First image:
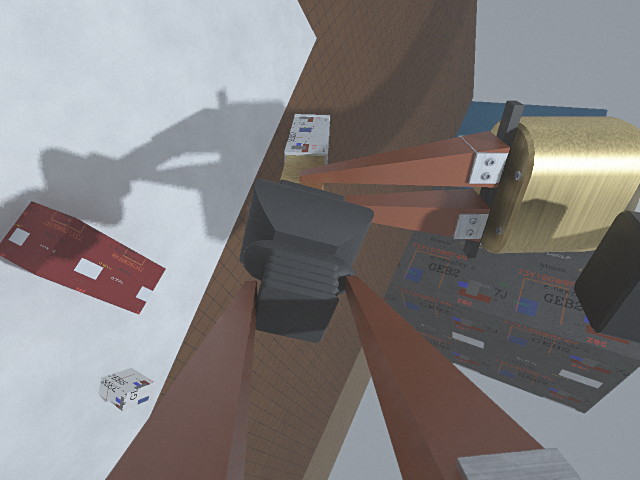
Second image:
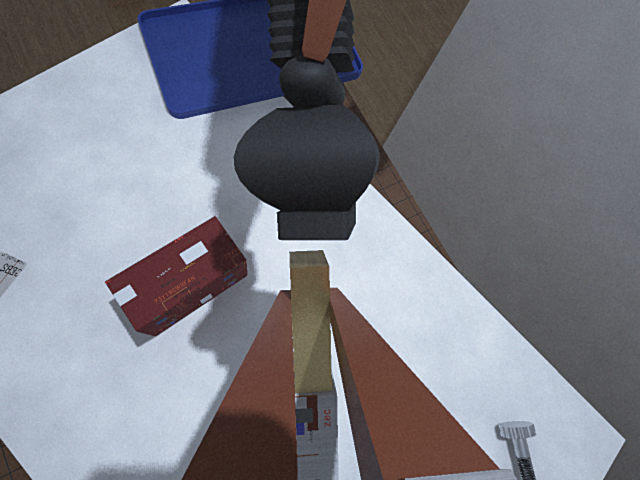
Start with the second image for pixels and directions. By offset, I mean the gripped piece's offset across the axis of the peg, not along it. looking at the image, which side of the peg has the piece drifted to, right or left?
right

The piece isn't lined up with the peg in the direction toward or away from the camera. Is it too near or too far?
Too near

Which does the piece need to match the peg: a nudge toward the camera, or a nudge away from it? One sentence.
It needs a nudge away from the camera.
